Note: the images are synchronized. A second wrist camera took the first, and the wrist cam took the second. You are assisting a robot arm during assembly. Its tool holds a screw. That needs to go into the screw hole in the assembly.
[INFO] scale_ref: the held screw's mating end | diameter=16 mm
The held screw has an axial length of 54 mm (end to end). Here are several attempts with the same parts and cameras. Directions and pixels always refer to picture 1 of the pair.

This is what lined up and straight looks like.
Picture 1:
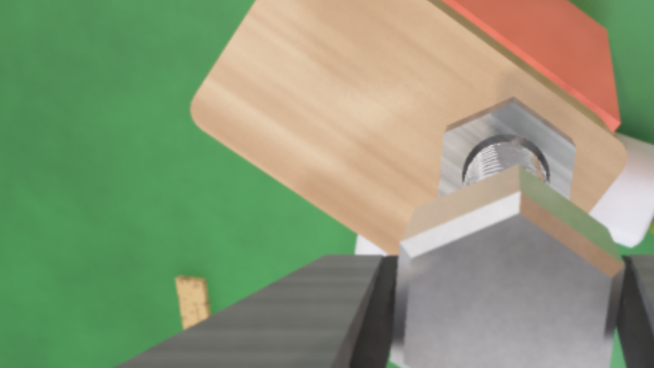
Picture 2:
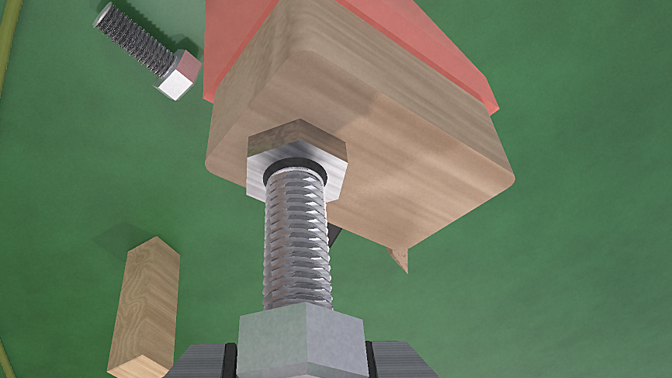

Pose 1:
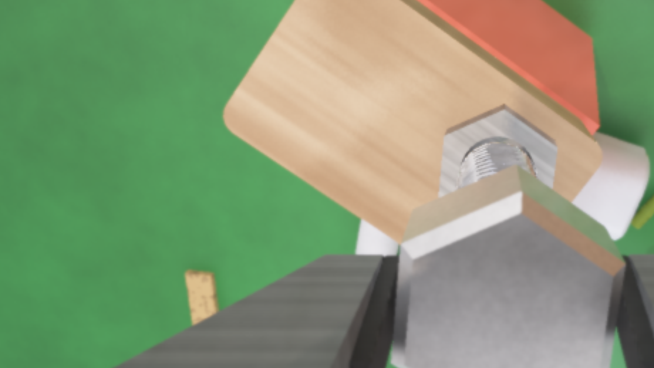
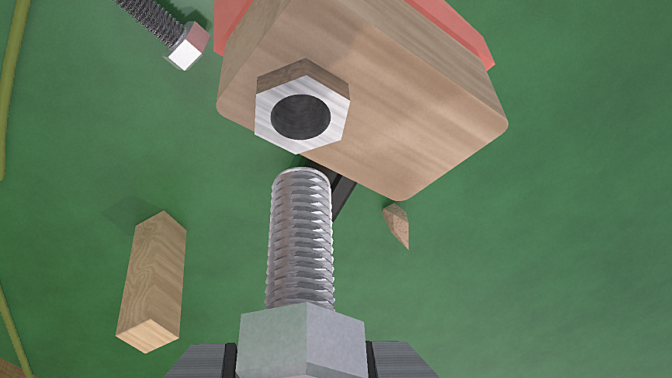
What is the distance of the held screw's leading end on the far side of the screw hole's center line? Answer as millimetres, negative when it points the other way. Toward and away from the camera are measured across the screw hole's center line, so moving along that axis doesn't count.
-5
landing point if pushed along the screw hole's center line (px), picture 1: (497, 153)

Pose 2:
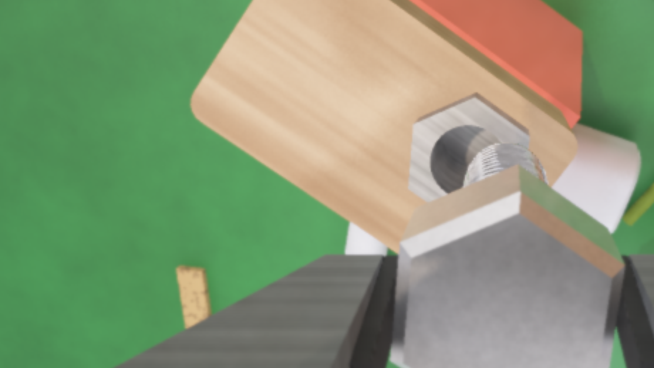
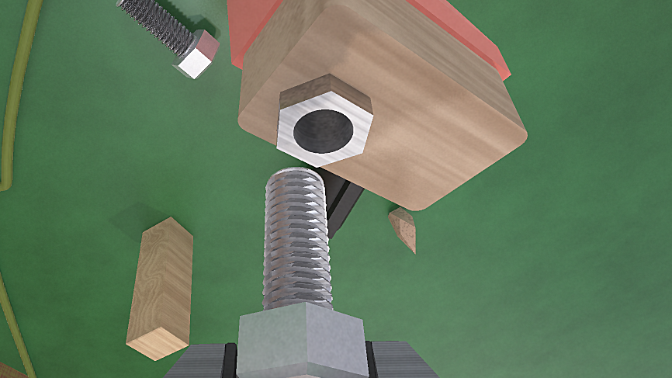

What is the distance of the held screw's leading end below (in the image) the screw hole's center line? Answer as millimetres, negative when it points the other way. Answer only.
-2
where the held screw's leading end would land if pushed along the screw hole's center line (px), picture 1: (506, 156)

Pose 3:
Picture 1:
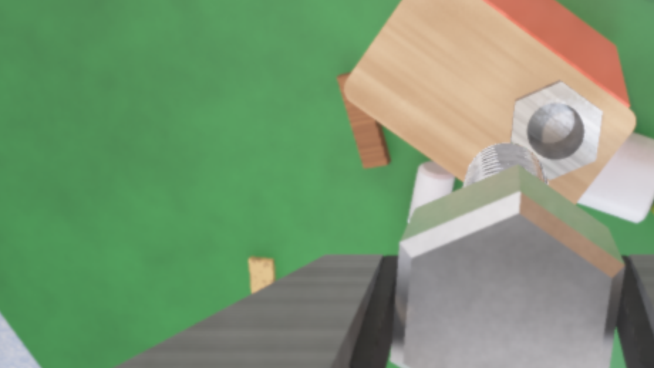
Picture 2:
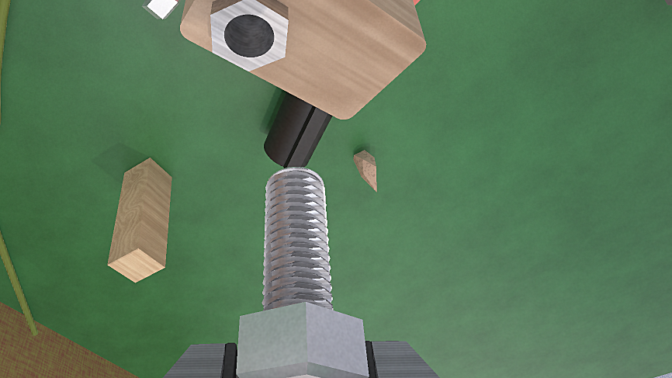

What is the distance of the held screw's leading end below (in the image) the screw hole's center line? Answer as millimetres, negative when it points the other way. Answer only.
-1
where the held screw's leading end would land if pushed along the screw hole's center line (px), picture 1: (506, 128)
